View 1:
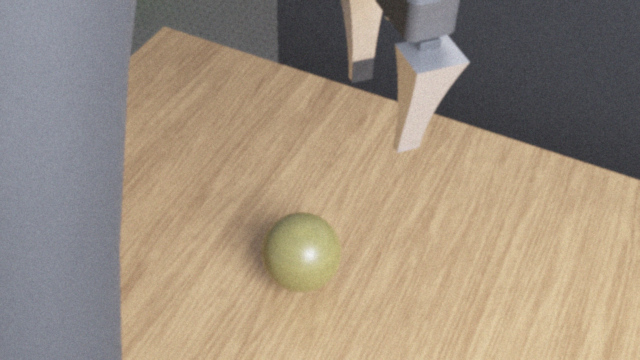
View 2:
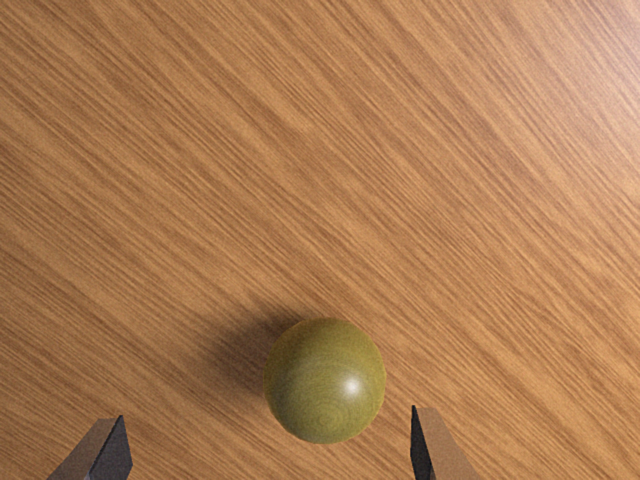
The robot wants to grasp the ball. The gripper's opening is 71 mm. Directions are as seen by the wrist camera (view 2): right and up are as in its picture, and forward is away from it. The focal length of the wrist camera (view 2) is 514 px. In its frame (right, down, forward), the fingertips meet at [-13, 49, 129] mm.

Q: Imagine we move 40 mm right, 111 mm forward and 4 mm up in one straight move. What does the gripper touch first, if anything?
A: The ball

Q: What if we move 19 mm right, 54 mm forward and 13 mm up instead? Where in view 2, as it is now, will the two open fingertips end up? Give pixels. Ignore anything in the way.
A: [236, 345] and [436, 338]

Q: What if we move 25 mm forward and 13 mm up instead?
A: [159, 365] and [396, 357]

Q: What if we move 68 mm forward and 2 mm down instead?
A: [194, 375] and [379, 368]

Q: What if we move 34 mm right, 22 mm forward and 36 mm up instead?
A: [271, 287] and [513, 279]

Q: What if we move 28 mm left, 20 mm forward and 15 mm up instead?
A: [59, 360] and [303, 352]

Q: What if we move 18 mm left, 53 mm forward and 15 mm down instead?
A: [132, 424] and [332, 417]

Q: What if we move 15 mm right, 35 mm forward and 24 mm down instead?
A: [214, 473] and [437, 465]
